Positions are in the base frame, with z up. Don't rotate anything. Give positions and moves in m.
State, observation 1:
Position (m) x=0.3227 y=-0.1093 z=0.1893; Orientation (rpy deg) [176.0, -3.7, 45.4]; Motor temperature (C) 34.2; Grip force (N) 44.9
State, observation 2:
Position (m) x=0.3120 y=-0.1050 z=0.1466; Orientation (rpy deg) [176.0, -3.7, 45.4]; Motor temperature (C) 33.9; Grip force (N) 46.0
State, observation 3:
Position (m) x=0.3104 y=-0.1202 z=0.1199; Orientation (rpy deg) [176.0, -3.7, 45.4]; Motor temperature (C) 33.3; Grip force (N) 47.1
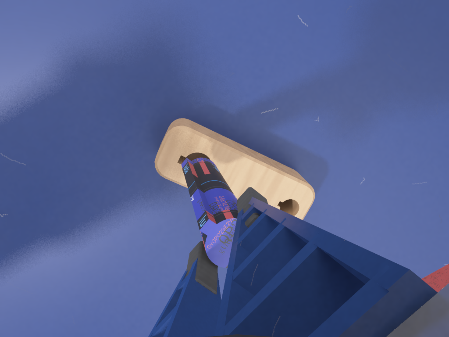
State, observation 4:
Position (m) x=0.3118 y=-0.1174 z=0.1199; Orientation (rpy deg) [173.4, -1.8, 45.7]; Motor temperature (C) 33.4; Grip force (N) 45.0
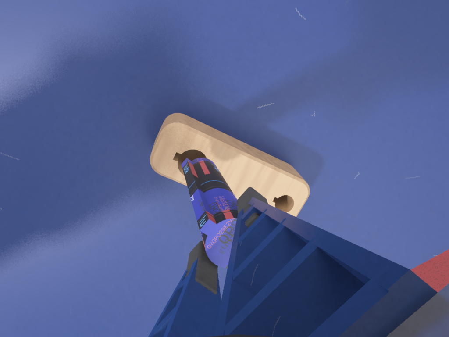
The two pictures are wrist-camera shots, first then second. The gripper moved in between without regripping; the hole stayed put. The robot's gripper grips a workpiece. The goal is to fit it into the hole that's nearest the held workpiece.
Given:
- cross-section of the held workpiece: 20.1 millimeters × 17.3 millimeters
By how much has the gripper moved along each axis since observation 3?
x=0.0014 y=0.0028 z=0.0000
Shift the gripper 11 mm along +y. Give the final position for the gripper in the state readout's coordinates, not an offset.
x=0.3118 y=-0.1064 z=0.1199
